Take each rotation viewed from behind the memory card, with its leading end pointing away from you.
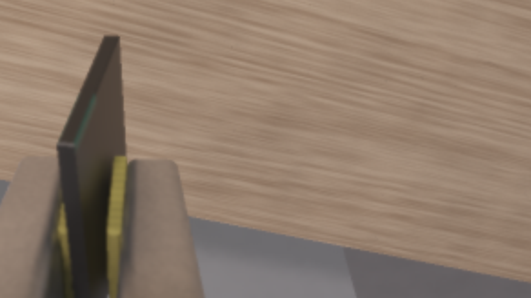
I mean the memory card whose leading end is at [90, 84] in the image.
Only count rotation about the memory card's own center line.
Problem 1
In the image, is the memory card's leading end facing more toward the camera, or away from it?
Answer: toward

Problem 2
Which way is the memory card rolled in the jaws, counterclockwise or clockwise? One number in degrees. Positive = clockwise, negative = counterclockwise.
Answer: -9

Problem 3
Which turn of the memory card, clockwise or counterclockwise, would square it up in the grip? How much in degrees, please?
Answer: 9° clockwise
